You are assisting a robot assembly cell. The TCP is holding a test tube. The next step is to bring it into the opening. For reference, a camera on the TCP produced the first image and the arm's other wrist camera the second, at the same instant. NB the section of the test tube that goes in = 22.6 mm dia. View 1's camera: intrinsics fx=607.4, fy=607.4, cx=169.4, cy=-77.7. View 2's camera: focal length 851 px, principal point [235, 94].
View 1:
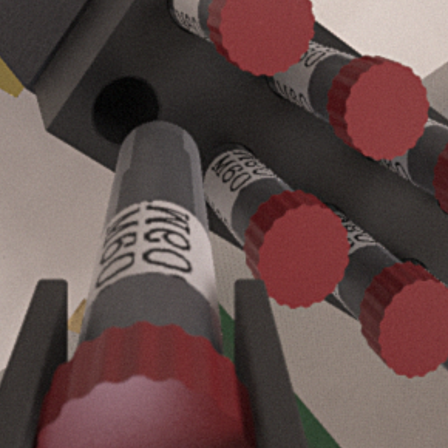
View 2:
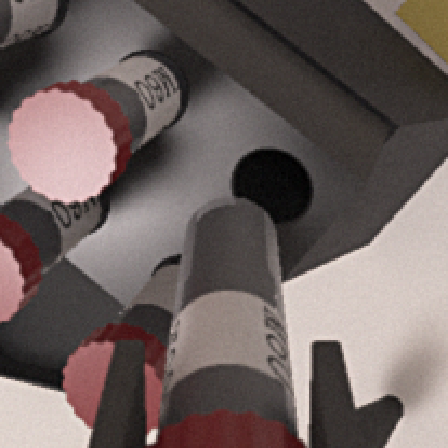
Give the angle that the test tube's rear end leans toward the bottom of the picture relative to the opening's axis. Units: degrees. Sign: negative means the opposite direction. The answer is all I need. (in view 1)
0

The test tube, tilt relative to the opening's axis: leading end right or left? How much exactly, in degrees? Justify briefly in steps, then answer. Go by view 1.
Leading end at [159, 160]
50 mm back along its center line: [154, 259]
If it were straight, that would be at [225, 252]
The difference has a component of 68.9 px left
At about 4.84 px/mm, that's 68.9 / 4.84 = 14.2 mm
Its rear end leans asin(14.2 / 50) = 16° that way, so its leading end points right
=> Right, 16°
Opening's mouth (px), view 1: [127, 111]
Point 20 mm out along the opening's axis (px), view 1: [140, 130]
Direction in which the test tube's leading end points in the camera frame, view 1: [0.00, 0.00, 1.00]
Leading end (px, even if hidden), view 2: [230, 238]
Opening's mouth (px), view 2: [271, 187]
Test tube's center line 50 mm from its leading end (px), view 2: [228, 346]
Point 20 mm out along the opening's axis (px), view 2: [253, 213]
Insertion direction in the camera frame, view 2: [0.28, -0.25, 0.93]
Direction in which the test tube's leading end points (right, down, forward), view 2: [0.00, -0.25, 0.97]
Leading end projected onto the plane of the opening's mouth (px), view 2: [271, 182]
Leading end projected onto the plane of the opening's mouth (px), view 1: [127, 116]
